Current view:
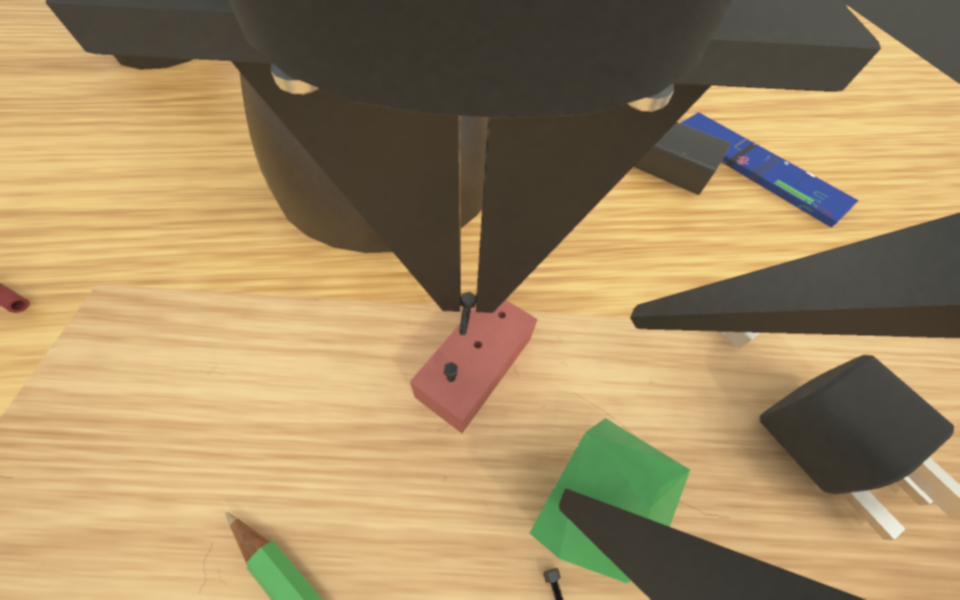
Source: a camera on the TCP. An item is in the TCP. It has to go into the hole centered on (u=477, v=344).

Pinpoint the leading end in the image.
(462, 332)
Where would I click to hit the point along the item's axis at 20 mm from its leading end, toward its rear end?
(467, 303)
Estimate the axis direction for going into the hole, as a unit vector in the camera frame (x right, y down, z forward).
[-0.05, 0.54, 0.84]
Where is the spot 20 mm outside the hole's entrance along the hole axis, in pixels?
(480, 319)
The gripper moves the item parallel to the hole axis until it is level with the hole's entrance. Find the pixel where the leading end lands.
(462, 346)
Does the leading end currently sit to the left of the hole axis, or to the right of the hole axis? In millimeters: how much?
Left, 6 mm
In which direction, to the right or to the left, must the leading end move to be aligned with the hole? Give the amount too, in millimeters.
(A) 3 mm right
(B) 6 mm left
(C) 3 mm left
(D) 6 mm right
D
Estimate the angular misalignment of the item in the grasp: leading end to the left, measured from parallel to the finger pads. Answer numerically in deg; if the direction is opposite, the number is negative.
4
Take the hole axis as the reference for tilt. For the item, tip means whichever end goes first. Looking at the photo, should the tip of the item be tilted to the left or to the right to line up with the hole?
To the right.
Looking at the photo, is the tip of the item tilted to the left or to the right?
To the left.
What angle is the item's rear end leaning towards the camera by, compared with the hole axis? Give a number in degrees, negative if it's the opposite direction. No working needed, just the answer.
0
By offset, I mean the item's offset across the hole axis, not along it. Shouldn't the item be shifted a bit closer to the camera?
No
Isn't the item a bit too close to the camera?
Yes
